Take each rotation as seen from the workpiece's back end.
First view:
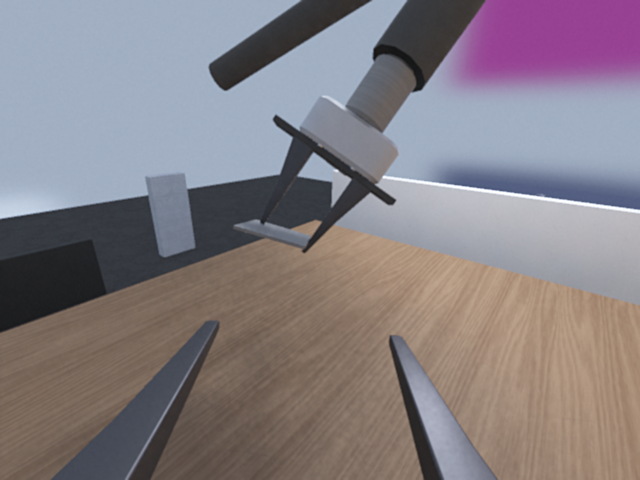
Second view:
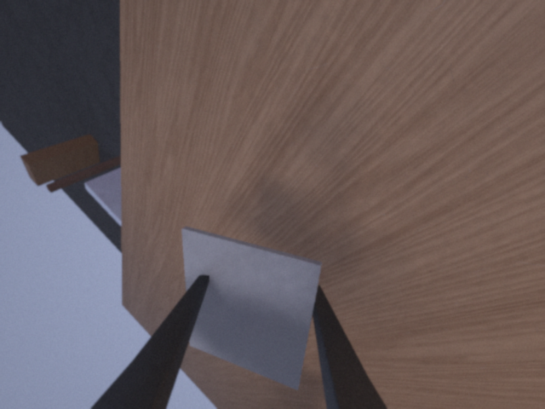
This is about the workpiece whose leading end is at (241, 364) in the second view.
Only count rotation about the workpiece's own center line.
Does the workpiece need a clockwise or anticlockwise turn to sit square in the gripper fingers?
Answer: anticlockwise
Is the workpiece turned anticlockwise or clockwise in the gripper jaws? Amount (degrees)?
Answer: 19° clockwise
